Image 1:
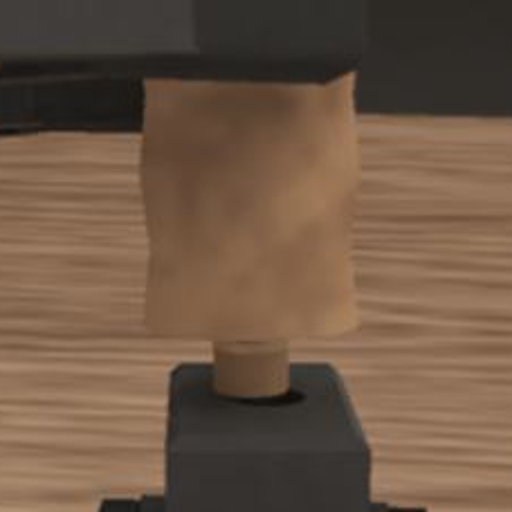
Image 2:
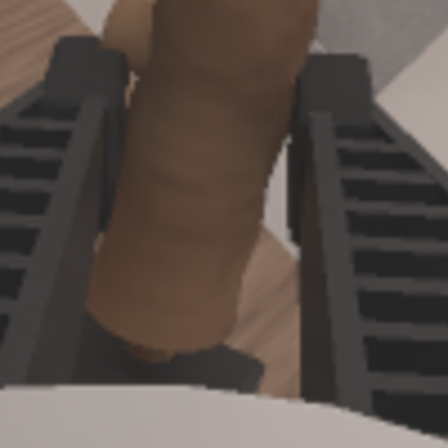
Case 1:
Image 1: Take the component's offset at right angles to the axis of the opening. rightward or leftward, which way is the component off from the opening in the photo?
leftward
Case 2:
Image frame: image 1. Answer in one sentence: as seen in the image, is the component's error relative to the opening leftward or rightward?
Its error is leftward.
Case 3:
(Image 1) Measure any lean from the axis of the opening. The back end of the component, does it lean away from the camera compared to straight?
Yes
